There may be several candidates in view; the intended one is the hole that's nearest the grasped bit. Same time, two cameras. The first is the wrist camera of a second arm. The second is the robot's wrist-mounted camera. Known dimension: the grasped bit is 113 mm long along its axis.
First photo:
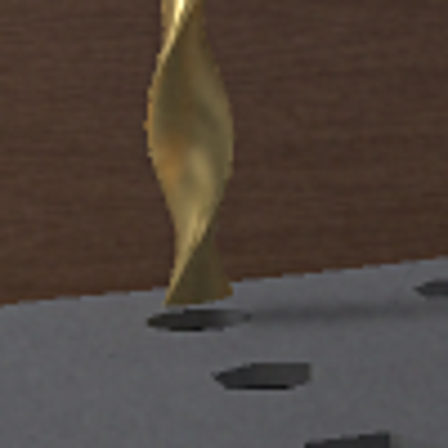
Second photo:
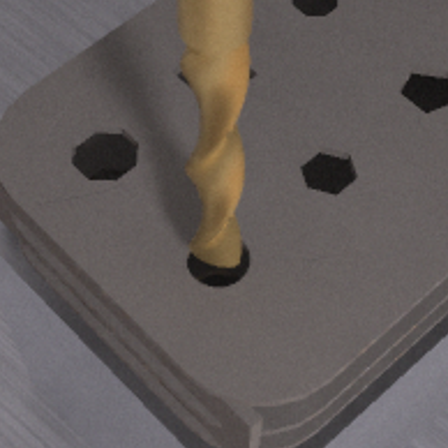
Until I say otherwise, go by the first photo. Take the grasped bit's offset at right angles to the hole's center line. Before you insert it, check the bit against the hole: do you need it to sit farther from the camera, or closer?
Closer
